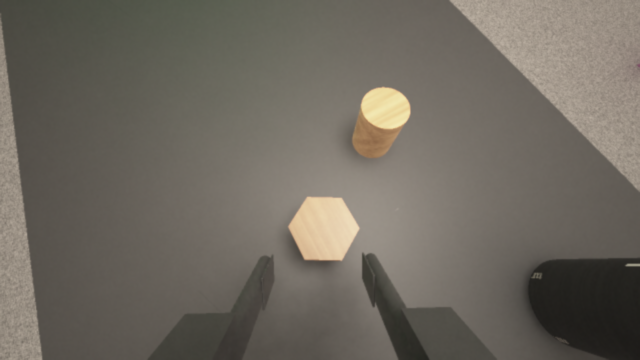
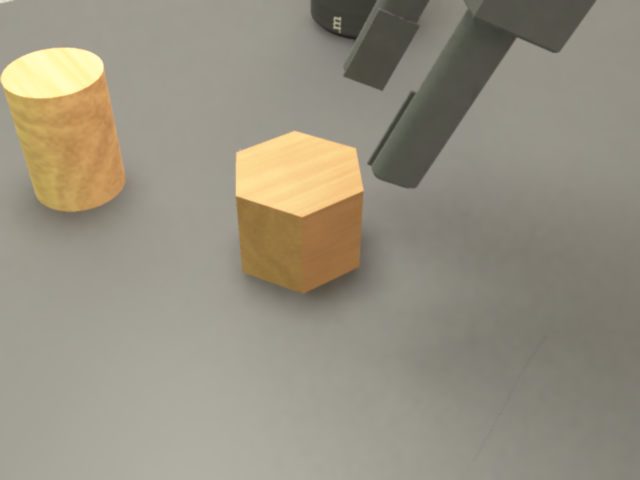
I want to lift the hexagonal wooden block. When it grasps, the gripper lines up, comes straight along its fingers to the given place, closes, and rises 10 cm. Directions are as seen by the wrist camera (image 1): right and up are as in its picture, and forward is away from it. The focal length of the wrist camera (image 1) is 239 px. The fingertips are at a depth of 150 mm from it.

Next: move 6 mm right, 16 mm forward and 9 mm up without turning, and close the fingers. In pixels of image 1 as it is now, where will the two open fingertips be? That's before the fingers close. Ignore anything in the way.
[287, 245] and [366, 243]

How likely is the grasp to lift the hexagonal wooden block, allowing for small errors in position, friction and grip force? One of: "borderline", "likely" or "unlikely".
unlikely

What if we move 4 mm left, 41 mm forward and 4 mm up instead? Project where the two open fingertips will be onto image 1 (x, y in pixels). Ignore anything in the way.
[279, 244] and [348, 242]

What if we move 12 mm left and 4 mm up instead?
[254, 261] and [342, 259]

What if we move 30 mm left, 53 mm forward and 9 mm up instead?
[250, 233] and [315, 232]

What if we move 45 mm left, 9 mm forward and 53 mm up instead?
[209, 182] and [292, 181]

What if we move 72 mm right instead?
[389, 267] and [477, 265]

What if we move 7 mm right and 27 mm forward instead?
[291, 254] and [365, 252]

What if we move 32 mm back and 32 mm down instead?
[261, 357] and [373, 353]

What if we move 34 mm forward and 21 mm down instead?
[282, 279] and [354, 277]
